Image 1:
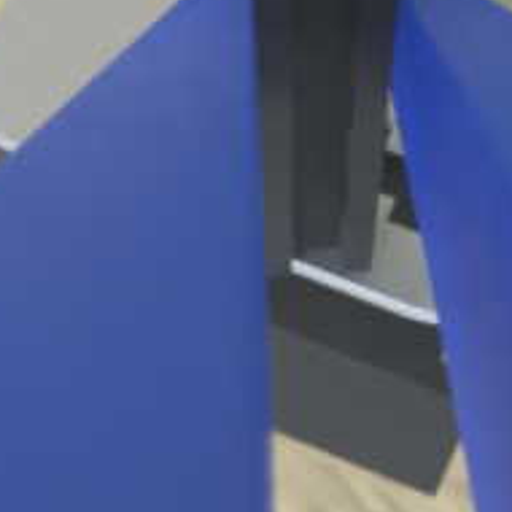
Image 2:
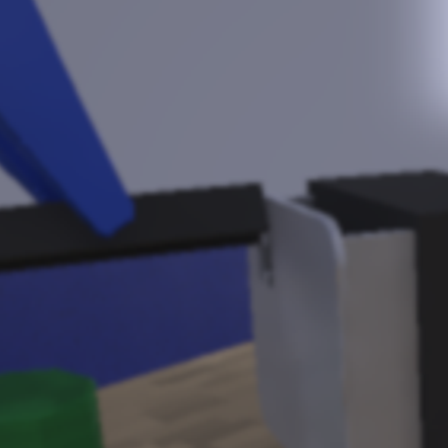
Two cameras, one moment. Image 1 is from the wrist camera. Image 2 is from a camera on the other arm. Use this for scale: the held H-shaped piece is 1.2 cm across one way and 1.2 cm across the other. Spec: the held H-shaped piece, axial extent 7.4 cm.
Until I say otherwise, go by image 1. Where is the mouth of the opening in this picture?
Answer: (390, 169)
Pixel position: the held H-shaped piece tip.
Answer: (314, 227)
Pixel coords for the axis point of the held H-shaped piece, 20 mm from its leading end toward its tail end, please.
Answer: (317, 128)
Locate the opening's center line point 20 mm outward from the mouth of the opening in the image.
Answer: (403, 68)
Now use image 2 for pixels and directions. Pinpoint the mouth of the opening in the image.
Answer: (265, 258)
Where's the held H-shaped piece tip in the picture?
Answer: (260, 213)
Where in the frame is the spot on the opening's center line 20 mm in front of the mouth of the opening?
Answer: (188, 267)
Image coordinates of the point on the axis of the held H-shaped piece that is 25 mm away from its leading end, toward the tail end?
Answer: (160, 223)
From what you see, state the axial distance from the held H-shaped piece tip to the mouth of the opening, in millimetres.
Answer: 1.8
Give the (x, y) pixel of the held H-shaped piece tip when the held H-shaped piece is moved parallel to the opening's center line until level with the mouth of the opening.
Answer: (267, 213)
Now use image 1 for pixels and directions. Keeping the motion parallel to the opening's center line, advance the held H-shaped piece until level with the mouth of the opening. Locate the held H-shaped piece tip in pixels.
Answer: (314, 235)
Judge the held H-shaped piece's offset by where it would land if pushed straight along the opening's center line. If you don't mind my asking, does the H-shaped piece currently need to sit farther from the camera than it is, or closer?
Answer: farther
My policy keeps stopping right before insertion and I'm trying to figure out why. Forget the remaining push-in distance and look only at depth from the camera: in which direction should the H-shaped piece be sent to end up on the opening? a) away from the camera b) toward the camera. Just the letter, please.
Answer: a
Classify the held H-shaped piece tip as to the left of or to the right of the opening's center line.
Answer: left
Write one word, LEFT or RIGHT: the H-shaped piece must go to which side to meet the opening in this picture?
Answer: RIGHT
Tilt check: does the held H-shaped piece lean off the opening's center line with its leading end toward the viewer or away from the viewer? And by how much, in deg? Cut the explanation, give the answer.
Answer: 0°
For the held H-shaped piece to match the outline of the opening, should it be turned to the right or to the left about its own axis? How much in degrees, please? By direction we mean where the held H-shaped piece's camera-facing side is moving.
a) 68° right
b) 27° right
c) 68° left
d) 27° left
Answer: d
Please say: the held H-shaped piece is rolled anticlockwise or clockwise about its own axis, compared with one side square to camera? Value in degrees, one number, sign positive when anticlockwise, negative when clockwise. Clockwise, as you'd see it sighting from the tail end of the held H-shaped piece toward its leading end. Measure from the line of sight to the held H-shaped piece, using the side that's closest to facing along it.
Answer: 4
